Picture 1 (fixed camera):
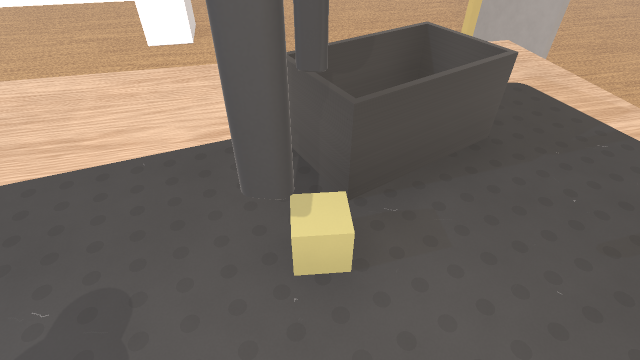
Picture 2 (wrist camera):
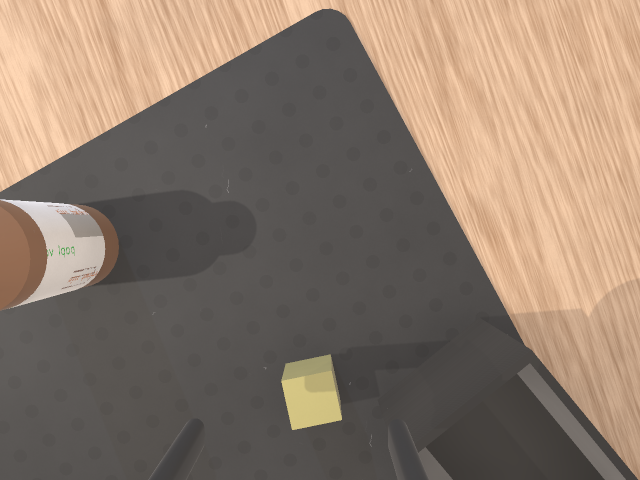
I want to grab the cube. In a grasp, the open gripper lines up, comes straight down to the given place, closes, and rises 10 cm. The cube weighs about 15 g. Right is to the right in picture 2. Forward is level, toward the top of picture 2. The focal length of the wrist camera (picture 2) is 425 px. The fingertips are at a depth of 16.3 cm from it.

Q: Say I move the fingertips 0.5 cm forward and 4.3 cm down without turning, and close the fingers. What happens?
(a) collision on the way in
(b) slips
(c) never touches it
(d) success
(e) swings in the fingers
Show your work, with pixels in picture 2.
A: Open fingertips: (229, 379) and (374, 379)
Their height above the table: 3.2 cm
Way in: clear.
Between the pads: nothing. They close 0.7 cm short of it.
Answer: c

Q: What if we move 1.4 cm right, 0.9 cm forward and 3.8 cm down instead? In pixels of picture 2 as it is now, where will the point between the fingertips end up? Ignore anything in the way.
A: (329, 376)

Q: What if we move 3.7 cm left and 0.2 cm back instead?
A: (200, 438)
